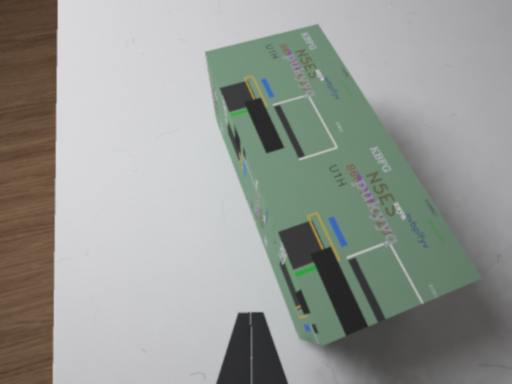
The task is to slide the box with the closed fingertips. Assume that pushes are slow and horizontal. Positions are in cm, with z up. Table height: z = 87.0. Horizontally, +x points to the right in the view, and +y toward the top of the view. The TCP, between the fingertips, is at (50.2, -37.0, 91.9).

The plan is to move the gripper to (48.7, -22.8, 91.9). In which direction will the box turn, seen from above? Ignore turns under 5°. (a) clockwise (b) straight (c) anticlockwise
a

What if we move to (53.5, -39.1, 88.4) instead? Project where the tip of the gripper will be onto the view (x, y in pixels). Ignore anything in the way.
(317, 371)

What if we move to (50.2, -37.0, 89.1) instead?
(250, 324)

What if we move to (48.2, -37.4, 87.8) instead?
(212, 331)

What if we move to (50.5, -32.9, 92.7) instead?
(257, 225)

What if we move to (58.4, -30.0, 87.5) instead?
(377, 207)

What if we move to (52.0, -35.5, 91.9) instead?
(291, 287)

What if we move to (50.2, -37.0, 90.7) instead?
(250, 324)
